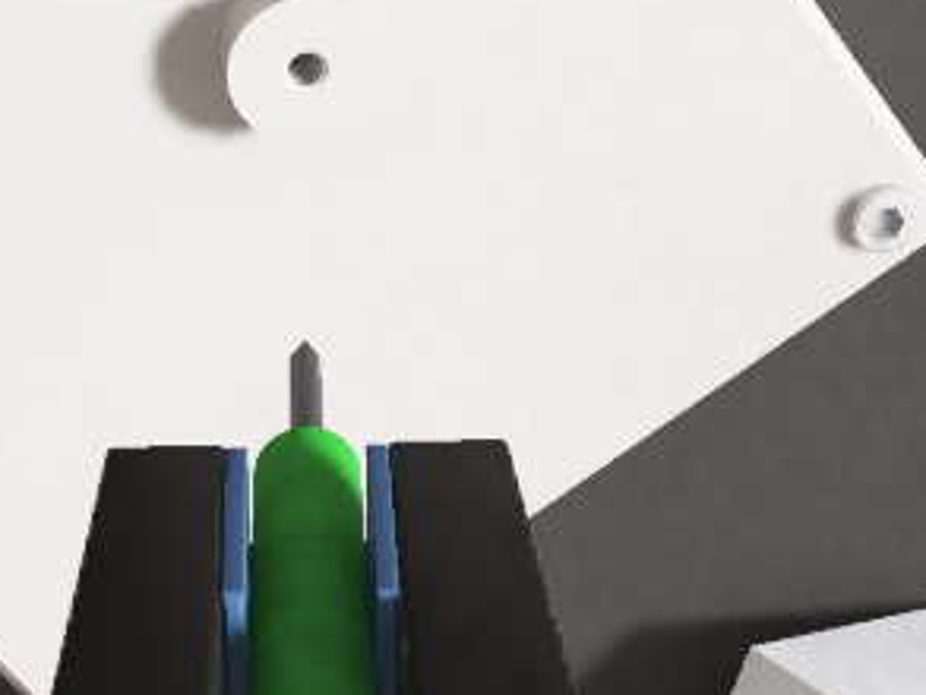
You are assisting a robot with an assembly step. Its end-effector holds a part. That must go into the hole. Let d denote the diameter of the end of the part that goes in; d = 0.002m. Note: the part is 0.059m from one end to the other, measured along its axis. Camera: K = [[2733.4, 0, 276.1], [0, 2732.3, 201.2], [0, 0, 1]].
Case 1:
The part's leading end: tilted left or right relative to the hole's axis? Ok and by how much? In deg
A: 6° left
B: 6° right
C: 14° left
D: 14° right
B
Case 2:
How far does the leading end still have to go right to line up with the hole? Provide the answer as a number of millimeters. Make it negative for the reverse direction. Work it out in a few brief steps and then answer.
Leading end at (304, 342), hole at (305, 71)
Gap along the axis ≈ 36.4 mm
Pushed straight in, it lands at (241, 118)
Its miss has a component of 74.9 px left
Scale that way ≈ 13.36 px/mm
Offset = 74.9 / 13.36 = 5.6 mm
Answer: 5.6
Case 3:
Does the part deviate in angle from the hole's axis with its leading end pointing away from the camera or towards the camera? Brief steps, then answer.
If it were straight, the part would be seen about 29° from end-on
It's seen about 24° from end-on
Its tail end leans 29 - 24 = 5° towards the camera, so its leading end points away from the camera
Answer: Away
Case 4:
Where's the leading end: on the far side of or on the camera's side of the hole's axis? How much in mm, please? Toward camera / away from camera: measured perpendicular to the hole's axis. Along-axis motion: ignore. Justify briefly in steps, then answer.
Leading end at (304, 342), hole at (305, 71)
Gap along the axis ≈ 36.4 mm
Pushed straight in, it lands at (241, 118)
Its miss has a component of 25.6 px away from the camera
Scale that way ≈ 12.26 px/mm
Offset = 25.6 / 12.26 = 2.1 mm
Answer: 2.1 mm to the far side
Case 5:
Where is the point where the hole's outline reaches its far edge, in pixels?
(310, 87)
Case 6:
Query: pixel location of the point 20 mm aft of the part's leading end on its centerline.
(307, 486)
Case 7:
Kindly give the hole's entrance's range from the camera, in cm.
20.4 cm
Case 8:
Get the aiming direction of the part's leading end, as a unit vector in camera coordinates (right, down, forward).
[0.00, -0.36, 0.93]
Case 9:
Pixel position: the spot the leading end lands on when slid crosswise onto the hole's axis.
(381, 287)
